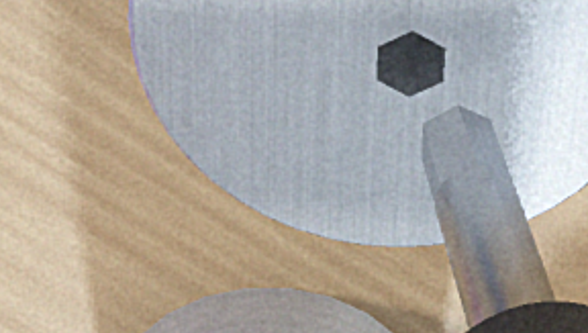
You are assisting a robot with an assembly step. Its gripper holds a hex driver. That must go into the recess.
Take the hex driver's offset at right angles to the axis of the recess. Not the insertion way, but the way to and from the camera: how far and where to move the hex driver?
1 mm closer to the camera

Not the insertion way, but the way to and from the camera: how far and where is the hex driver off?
1 mm too far from the camera

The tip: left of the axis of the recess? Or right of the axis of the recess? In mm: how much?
right, 4 mm

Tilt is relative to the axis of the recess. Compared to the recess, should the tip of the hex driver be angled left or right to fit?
Right.

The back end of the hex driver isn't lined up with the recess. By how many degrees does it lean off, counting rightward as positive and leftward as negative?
+8°
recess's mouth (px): (410, 64)
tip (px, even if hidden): (454, 135)
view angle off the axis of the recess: 32 degrees
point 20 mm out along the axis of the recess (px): (415, 186)
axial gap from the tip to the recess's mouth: 11 mm
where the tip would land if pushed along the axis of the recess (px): (450, 73)
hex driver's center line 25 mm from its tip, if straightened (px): (468, 316)
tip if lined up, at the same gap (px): (413, 126)
